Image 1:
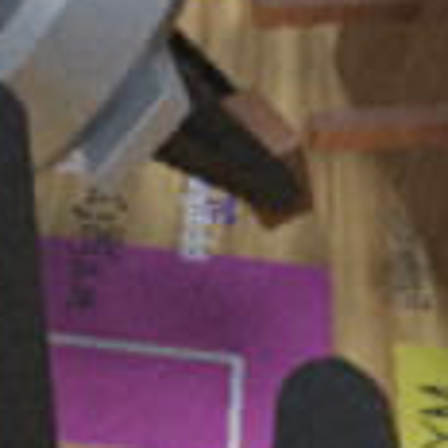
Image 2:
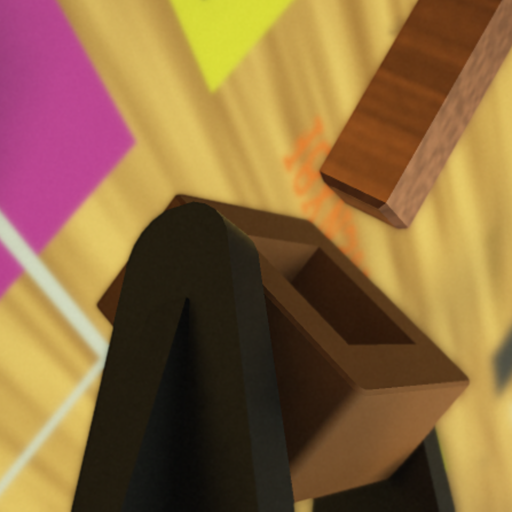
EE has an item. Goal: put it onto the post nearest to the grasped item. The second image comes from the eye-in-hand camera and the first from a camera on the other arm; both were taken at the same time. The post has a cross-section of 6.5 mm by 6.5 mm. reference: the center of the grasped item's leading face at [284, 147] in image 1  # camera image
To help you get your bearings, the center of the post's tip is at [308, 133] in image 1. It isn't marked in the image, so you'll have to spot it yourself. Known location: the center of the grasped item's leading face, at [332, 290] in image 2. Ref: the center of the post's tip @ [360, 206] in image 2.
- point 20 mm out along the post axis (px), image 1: [222, 138]
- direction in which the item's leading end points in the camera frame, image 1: [0.88, -0.43, 0.19]
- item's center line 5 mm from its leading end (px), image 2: [296, 335]
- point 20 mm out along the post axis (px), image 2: [233, 427]
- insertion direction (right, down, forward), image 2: [0.50, -0.86, 0.09]
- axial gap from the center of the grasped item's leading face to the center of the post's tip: 6.7 mm
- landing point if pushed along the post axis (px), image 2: [372, 220]
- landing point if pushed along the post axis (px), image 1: [313, 145]
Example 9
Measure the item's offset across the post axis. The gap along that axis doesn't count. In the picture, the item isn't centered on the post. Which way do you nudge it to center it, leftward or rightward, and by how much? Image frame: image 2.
Leftward, 1.4 mm
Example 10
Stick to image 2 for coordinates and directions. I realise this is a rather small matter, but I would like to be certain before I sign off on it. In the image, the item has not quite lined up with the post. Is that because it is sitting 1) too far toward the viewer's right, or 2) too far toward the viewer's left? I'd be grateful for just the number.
1
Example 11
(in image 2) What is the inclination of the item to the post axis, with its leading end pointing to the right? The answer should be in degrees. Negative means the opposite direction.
8
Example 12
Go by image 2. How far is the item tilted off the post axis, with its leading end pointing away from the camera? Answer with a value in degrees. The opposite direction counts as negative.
-20
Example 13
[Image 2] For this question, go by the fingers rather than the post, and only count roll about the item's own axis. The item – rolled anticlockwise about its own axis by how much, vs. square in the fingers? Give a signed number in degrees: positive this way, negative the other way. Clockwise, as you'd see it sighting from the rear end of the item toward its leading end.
-16
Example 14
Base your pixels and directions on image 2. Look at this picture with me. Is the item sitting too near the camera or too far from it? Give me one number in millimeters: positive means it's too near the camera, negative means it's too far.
-3.7 mm
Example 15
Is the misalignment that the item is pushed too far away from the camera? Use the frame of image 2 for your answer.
Yes
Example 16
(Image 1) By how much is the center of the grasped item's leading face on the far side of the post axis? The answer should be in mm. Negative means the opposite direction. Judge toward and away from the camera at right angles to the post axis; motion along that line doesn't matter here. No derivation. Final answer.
-2.9
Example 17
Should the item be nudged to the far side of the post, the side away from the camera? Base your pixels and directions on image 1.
Yes
